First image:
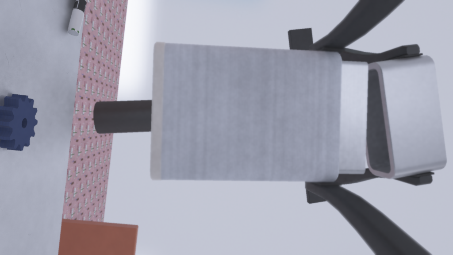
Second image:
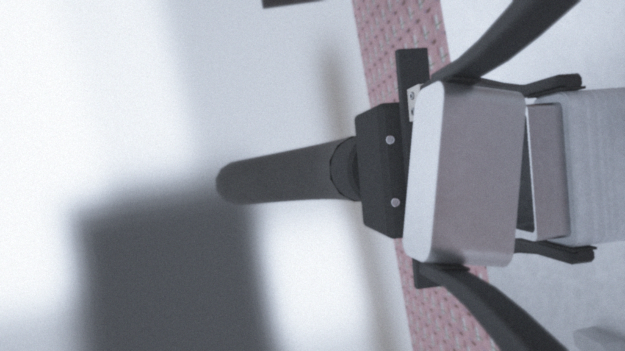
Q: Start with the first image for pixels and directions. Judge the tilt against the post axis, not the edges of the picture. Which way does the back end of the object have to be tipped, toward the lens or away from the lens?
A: Toward the lens

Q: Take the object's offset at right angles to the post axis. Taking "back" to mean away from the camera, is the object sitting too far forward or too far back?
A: too far back

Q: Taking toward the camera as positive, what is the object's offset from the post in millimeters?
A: -11.0 mm

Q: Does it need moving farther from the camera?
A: No.

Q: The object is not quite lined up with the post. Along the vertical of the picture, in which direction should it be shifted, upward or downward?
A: Upward

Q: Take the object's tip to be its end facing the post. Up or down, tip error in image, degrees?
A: Down 11°

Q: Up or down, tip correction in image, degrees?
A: Up 11°
